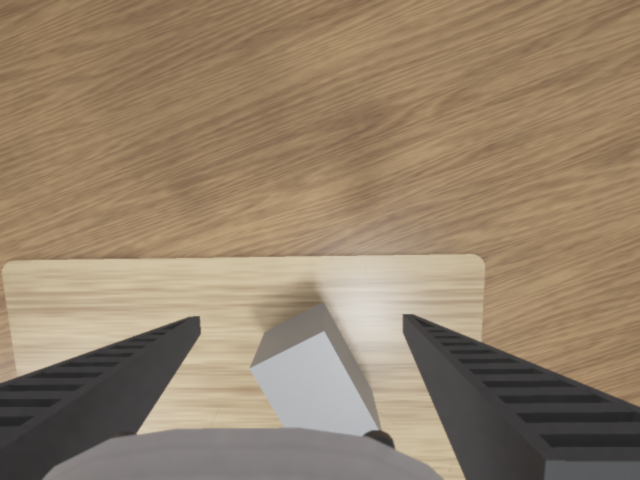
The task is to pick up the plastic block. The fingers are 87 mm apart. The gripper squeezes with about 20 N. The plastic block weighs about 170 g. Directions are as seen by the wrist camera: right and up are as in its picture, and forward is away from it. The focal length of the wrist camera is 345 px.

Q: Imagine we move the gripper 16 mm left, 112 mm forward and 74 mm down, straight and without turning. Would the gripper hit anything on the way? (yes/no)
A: yes

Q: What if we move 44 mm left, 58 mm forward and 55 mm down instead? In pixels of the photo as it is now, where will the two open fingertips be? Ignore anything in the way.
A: (160, 392) and (305, 391)

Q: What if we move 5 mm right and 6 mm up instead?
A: (211, 311) and (412, 309)
